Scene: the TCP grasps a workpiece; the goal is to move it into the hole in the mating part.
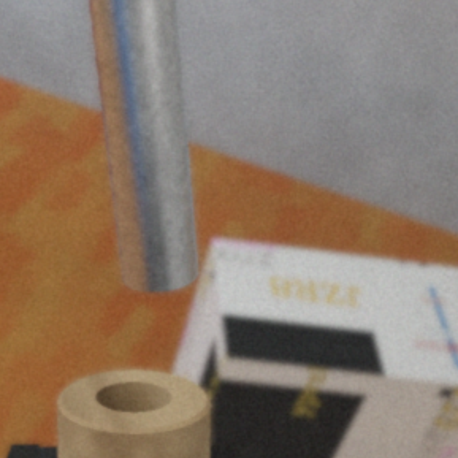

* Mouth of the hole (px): (133, 396)
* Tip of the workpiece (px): (160, 275)
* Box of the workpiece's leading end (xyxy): [122, 260, 199, 292]
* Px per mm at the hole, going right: 10.0
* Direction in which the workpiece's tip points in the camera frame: [0.13, 0.89, 0.43]
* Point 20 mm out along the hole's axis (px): (133, 200)
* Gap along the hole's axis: 13.4 mm
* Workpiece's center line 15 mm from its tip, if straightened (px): (161, 113)
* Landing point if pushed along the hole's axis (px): (159, 407)
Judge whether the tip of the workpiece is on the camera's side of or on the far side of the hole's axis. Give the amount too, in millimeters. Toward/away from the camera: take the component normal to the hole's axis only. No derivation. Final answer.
2.5 mm to the camera's side
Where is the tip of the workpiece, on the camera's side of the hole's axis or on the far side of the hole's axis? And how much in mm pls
2.5 mm to the camera's side
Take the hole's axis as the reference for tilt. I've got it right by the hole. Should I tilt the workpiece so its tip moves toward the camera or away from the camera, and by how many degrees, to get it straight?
Tip toward the camera, 8°
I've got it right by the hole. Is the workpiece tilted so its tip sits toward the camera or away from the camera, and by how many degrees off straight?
Tip away from the camera, 8°
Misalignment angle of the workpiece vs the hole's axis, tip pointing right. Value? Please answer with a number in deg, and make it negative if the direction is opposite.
6
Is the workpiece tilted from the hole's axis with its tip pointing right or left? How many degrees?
6° right
